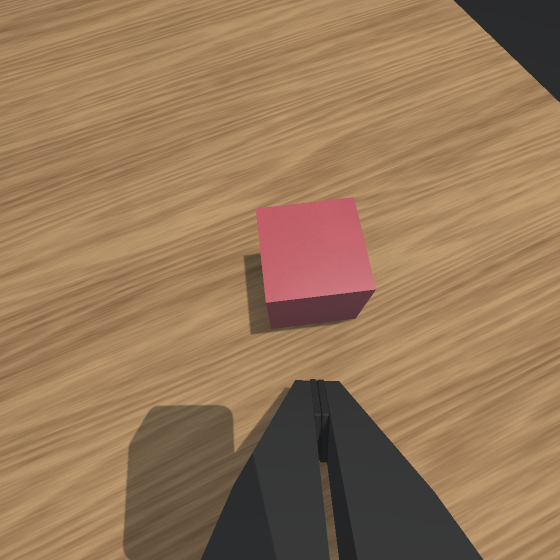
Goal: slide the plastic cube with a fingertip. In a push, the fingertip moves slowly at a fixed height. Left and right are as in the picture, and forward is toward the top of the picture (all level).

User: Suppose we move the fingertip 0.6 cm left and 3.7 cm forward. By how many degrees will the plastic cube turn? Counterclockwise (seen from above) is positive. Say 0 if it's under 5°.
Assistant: -14

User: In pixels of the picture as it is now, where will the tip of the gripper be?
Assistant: (297, 303)
